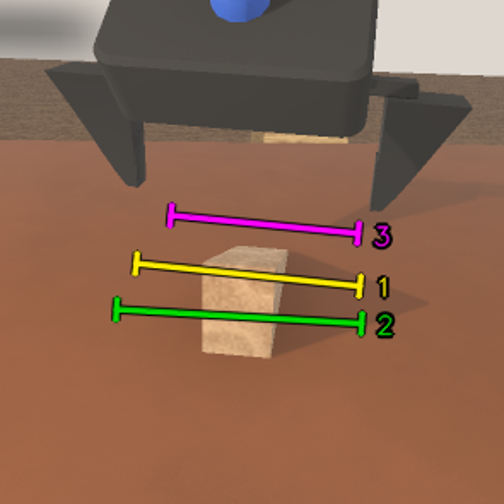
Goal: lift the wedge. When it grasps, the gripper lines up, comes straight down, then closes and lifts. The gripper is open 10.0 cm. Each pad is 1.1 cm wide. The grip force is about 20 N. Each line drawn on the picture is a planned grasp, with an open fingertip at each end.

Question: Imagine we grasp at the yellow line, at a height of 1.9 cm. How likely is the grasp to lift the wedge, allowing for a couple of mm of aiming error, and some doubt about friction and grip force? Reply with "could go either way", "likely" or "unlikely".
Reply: likely
